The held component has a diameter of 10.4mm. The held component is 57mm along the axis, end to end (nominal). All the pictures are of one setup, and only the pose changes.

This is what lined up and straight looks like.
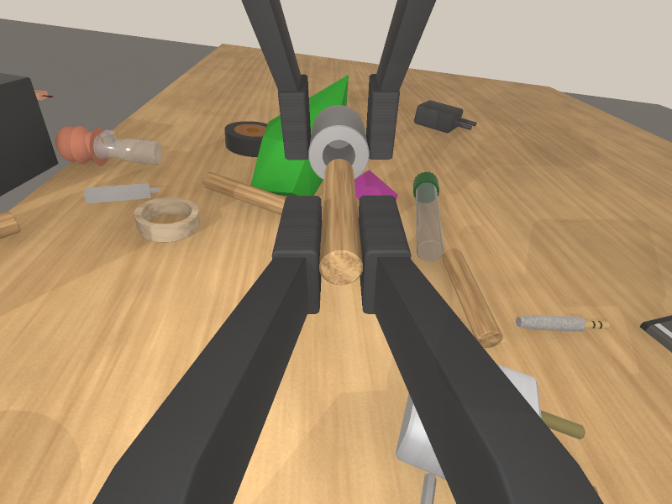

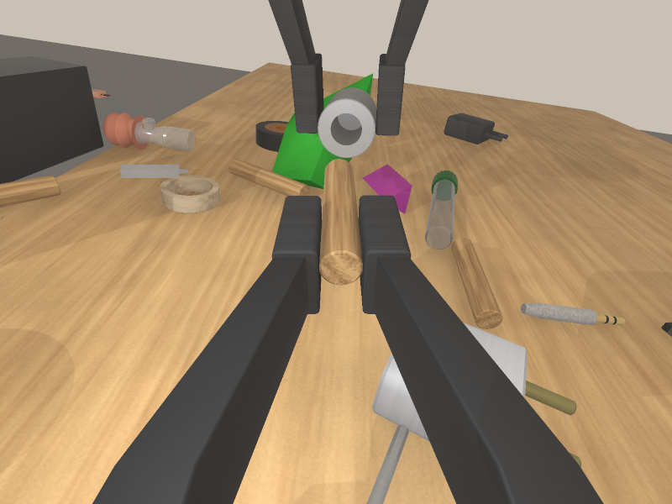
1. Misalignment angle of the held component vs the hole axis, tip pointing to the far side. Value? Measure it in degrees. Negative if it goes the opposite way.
-1.5
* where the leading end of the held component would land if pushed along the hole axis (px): (346, 149)

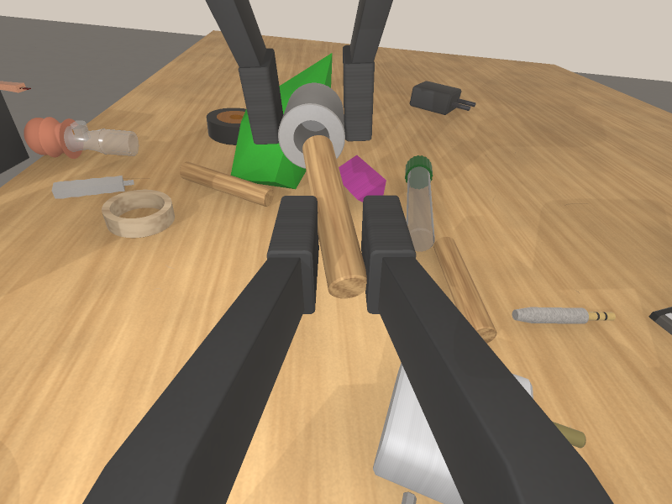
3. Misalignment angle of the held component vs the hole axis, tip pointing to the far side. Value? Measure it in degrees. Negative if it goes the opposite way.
-14.1
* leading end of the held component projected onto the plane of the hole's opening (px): (318, 138)

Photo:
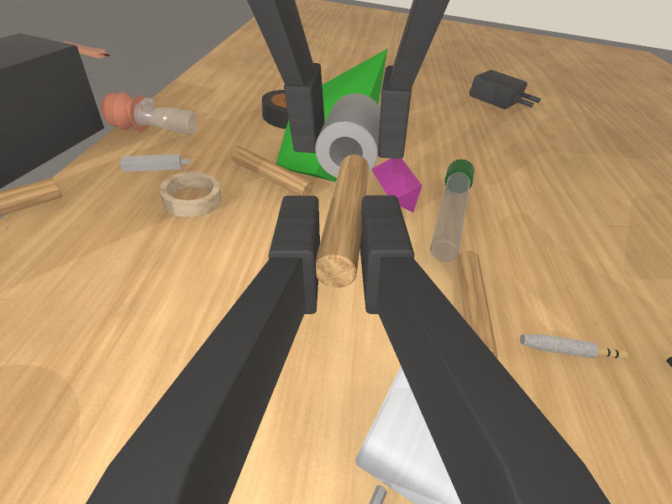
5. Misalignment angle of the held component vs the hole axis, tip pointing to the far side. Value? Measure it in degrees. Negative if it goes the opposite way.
3.9
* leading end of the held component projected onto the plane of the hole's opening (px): (358, 153)

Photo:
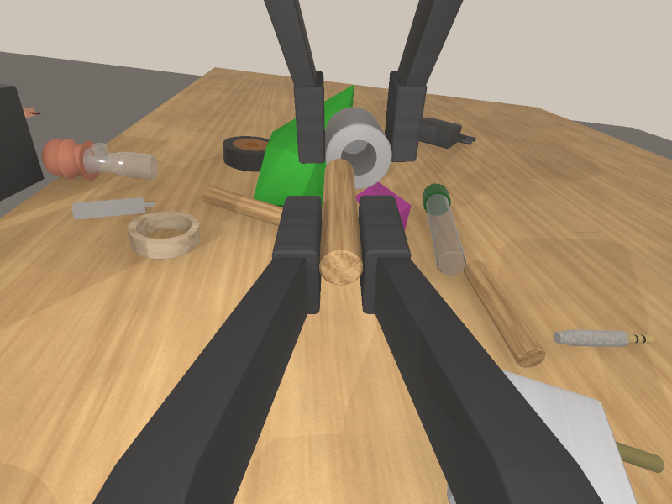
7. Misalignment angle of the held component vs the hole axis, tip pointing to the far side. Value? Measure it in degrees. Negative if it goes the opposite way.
-3.2
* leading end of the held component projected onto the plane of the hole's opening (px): (338, 170)

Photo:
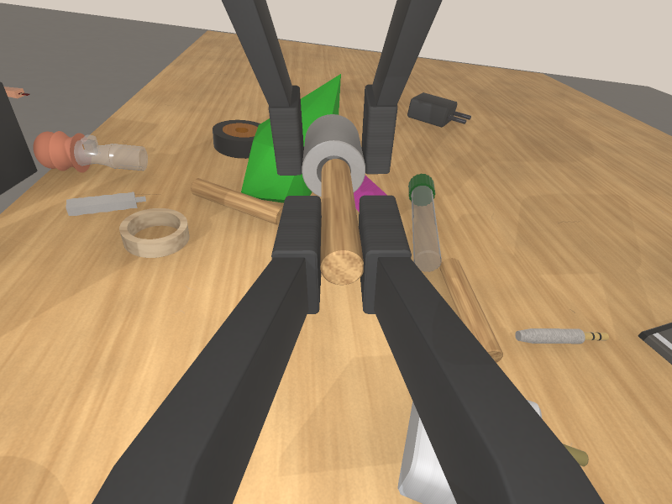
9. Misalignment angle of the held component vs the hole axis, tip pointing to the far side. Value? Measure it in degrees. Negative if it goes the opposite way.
2.1
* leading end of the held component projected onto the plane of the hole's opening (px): (335, 165)

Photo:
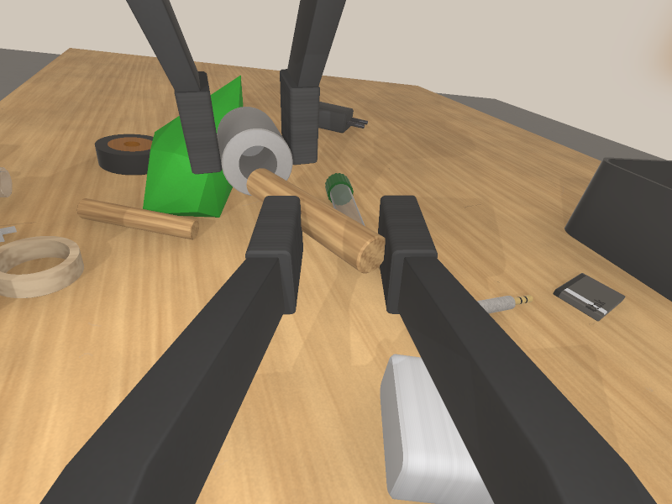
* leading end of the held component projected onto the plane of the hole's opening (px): (258, 180)

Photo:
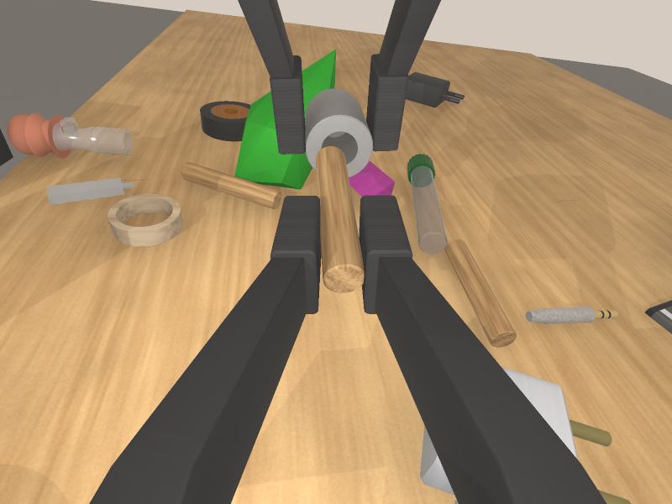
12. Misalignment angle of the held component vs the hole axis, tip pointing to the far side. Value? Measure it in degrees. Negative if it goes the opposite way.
-4.6
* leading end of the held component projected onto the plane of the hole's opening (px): (329, 155)
